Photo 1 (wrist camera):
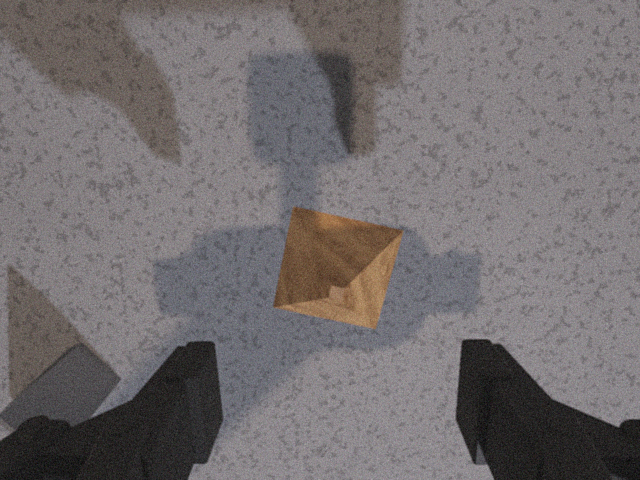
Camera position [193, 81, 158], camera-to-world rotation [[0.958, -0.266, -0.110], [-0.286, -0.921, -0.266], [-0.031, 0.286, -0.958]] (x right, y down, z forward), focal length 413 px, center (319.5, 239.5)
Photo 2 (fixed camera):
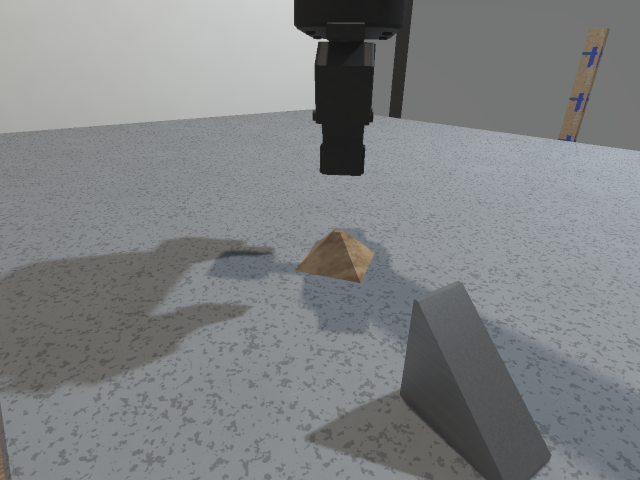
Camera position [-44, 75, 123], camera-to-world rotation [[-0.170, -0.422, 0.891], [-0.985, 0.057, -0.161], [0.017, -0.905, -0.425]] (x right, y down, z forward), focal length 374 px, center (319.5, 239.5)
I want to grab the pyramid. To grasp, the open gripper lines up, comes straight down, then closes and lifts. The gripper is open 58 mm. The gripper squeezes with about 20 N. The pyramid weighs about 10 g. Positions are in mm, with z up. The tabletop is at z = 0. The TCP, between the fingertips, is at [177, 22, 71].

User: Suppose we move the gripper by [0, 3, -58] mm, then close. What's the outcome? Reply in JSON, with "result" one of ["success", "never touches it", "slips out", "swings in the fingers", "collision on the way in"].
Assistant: {"result": "slips out"}

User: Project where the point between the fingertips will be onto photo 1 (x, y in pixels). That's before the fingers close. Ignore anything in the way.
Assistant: [333, 281]

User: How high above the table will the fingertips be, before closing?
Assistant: 13 mm
